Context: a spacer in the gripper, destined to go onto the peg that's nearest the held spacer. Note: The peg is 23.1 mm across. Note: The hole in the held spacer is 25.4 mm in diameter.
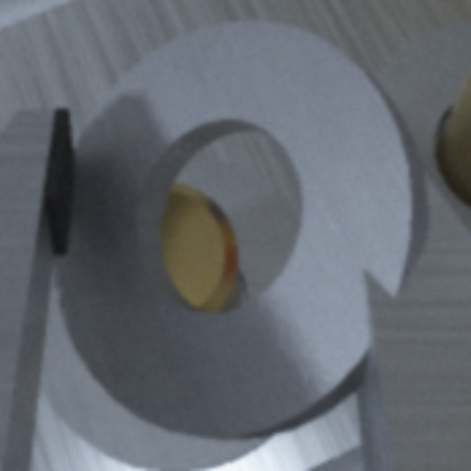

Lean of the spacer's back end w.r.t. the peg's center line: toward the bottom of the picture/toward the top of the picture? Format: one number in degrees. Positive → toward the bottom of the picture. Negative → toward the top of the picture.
2
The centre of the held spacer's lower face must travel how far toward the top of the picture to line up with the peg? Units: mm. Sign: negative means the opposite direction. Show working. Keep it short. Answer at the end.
Bottom at (239, 222), peg at (160, 253)
Gap along the axis ≈ 13.8 mm
Pushed straight on, it lands at (240, 246)
Its miss has a component of 6.0 px toward the top of the picture
Scale that way ≈ 6.81 px/mm
Offset = 6.0 / 6.81 = 0.9 mm
Answer: -0.9
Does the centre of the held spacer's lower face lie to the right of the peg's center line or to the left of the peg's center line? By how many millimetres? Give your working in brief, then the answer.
Bottom at (239, 222), peg at (160, 253)
Gap along the axis ≈ 13.8 mm
Pushed straight on, it lands at (240, 246)
Its miss has a component of 79.9 px to the right
Scale that way ≈ 6.72 px/mm
Offset = 79.9 / 6.72 = 11.9 mm
Answer: Right, 11.9 mm
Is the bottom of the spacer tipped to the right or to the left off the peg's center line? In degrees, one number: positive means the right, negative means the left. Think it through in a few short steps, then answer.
Bottom at (239, 222)
10 mm back along its center line: (202, 207)
If it were straight, that would be at (238, 201)
The difference has a component of 36.0 px to the left
At about 7.71 px/mm, that's 36.0 / 7.71 = 4.7 mm
Its back end leans asin(4.7 / 10) = 28° that way, so its bottom points to the right
Answer: 28
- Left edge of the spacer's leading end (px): (79, 243)
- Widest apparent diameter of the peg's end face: 131 px
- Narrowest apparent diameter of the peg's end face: 126 px
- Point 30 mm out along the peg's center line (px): (142, 196)
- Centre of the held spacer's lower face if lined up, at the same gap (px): (153, 229)
